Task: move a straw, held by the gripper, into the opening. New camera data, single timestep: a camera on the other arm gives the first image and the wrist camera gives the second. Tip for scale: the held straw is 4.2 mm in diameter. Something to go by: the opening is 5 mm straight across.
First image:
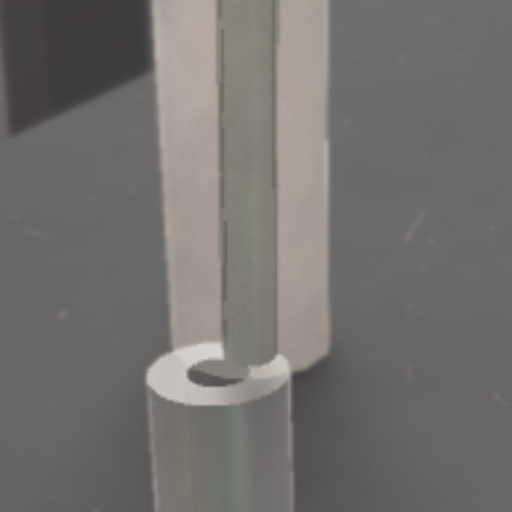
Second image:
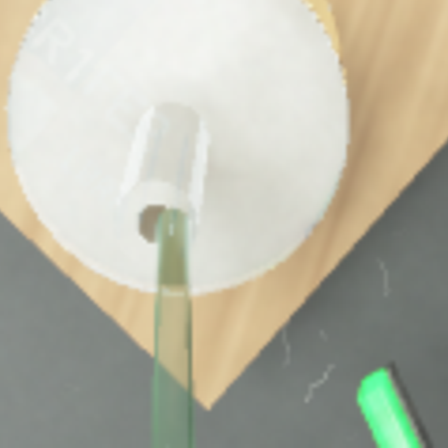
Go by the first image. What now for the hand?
Swing the straw's tail end 5° away from the camera, pivoting on its tip. Move the straw 2.4 mm left and 0.8 mm away from the camera. Then slide it straight in.
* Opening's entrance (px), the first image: [218, 372]
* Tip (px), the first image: [249, 353]
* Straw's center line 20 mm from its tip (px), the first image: [248, 108]
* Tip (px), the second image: [173, 223]
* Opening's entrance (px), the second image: [155, 223]
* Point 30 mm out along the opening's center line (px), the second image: [133, 335]
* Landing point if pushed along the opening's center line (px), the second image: [174, 217]
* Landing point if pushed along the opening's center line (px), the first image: [250, 375]
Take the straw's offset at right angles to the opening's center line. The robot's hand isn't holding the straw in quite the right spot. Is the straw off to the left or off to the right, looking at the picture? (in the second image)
It's off to the right.
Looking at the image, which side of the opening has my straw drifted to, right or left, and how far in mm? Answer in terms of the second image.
Right, 2.2 mm
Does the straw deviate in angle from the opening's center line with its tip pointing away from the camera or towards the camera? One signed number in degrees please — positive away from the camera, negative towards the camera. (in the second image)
-2
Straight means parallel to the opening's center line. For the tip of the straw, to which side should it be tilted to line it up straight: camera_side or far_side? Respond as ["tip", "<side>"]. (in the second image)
["tip", "far_side"]
